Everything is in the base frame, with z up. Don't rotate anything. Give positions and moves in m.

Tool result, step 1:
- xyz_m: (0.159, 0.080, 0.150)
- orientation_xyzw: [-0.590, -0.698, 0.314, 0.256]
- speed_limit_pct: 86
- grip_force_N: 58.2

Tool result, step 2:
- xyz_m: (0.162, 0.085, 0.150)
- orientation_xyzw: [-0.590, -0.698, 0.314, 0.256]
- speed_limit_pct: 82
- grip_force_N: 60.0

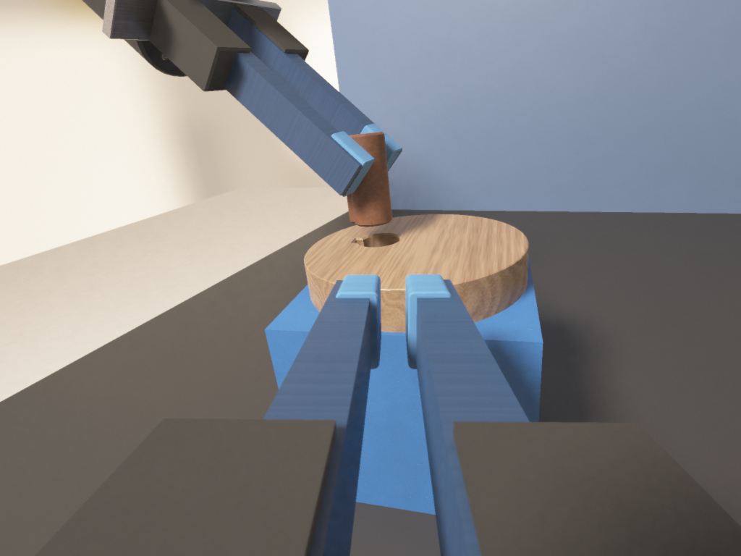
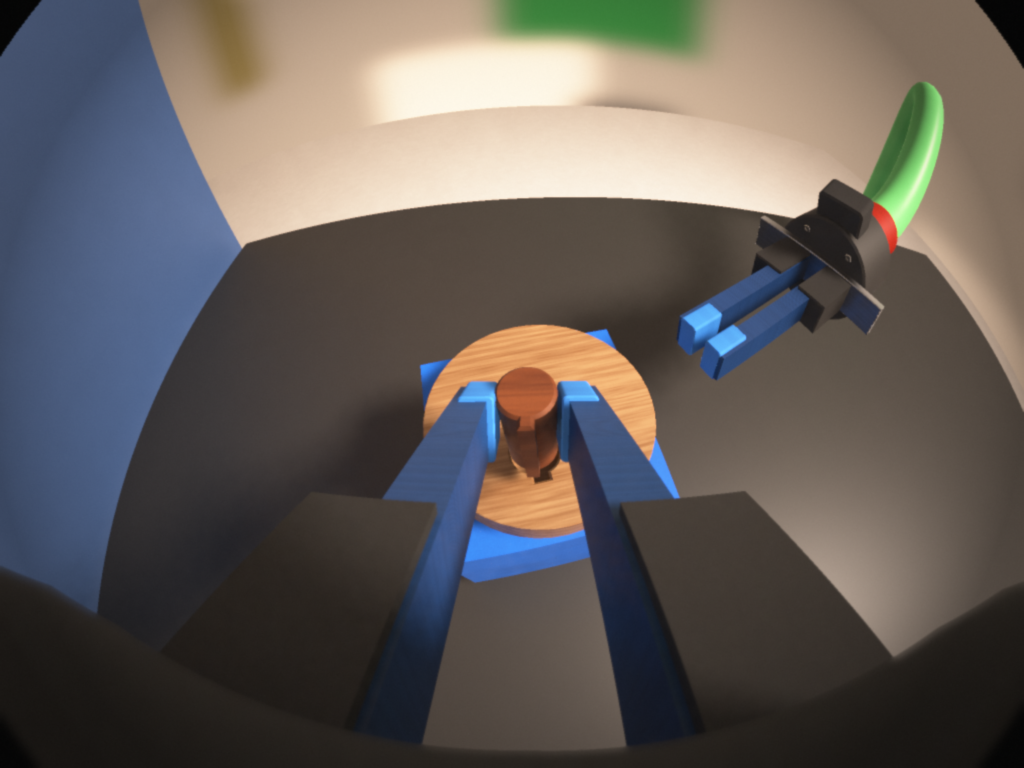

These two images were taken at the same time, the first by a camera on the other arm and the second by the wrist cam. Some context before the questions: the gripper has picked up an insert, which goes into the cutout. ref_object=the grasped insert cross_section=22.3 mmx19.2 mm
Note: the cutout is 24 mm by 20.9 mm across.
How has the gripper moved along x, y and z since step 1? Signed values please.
(0.003, 0.005, 0.000)

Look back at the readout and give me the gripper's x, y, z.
(0.162, 0.085, 0.150)

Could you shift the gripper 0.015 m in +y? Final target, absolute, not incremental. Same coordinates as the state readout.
(0.162, 0.100, 0.150)
